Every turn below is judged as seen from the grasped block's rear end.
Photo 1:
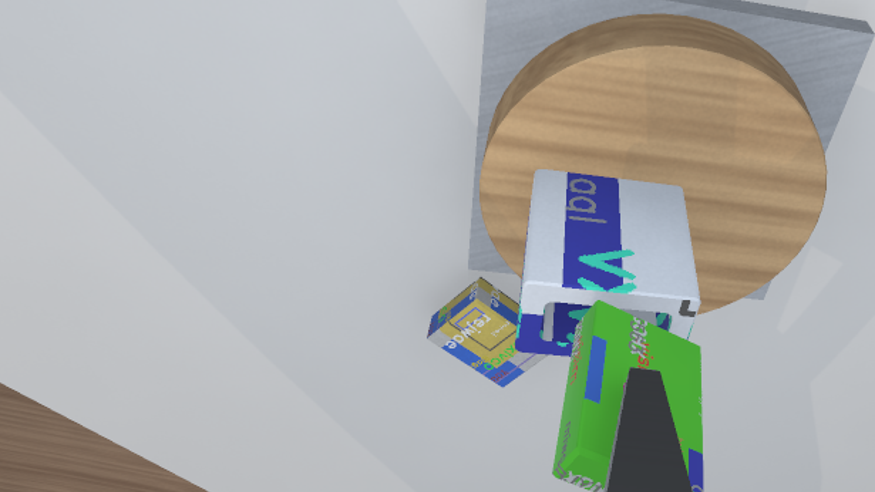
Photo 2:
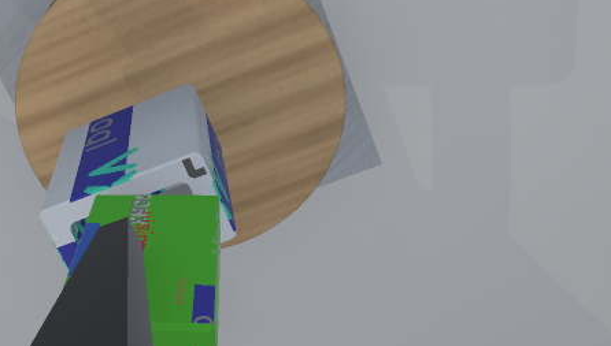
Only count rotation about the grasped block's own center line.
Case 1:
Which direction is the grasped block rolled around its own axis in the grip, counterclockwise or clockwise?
clockwise
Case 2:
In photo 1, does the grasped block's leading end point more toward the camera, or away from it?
away
